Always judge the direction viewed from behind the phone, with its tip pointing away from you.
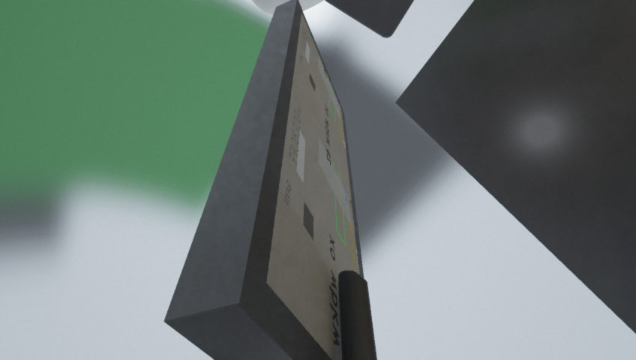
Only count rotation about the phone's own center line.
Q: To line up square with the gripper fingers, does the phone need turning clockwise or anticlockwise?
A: Clockwise

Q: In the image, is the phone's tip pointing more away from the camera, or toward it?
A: Away
